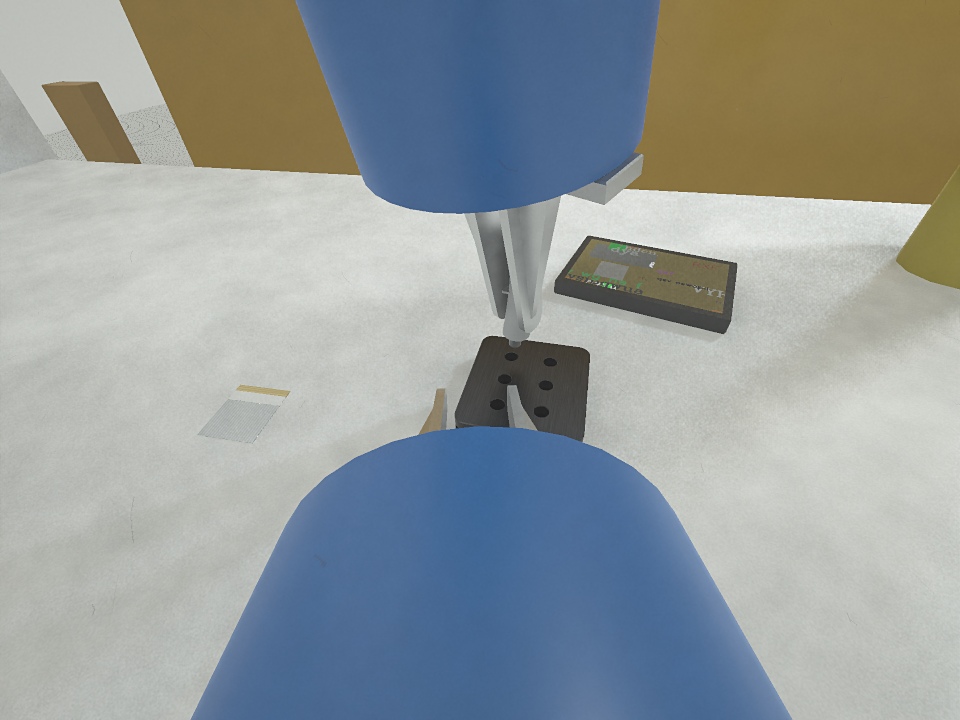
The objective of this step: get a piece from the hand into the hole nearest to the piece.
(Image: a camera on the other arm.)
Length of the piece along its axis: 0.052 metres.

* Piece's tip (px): (514, 343)
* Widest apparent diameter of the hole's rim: 13 px
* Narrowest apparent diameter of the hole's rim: 8 px
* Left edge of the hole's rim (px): (504, 356)
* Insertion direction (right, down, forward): [0.02, 0.75, 0.66]
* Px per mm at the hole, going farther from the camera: 1.3
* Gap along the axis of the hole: 10.5 mm
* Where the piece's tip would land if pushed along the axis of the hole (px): (514, 360)
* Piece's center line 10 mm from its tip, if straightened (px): (515, 326)
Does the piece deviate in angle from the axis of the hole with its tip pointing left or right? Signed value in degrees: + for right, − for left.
-4
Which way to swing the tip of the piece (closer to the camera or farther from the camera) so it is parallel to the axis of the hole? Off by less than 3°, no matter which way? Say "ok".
ok
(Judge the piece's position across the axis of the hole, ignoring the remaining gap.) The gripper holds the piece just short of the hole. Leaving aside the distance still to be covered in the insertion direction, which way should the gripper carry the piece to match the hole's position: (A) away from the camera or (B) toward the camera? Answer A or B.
A
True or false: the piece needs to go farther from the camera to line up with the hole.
True
